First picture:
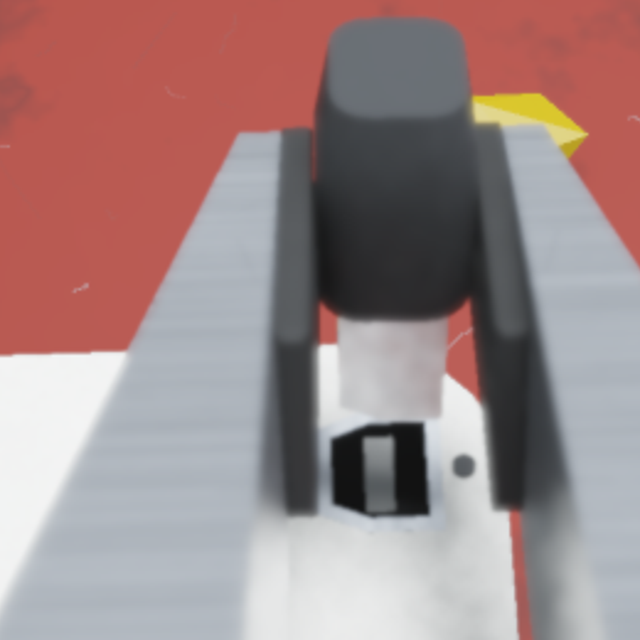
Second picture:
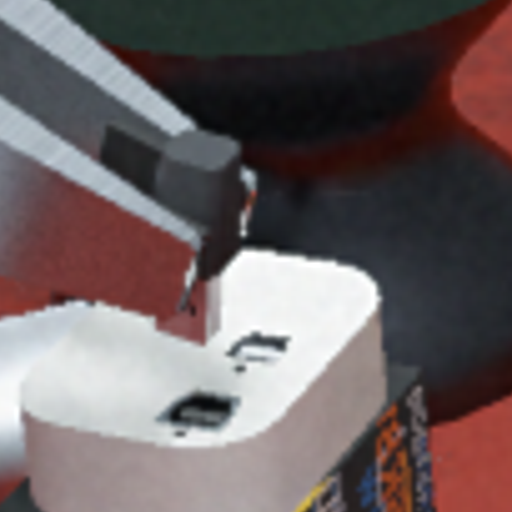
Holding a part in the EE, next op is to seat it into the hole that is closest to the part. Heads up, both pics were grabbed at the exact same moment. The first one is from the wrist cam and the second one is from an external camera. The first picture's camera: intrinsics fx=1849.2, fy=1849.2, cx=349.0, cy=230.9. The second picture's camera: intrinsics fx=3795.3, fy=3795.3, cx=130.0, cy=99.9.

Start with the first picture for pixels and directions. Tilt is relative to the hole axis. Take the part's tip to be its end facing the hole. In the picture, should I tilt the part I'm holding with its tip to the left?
No
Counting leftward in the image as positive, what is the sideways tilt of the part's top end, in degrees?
-2°
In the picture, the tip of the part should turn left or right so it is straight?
right
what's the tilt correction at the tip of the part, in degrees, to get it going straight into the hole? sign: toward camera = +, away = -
-11°
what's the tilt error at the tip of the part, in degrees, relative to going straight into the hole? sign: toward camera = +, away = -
+11°
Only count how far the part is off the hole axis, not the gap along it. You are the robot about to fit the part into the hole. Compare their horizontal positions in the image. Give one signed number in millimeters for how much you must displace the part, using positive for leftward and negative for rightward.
+0.8 mm
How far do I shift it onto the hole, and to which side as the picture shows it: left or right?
0.8 mm to the left
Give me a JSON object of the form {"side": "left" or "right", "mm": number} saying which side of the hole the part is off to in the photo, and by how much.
{"side": "right", "mm": 0.8}
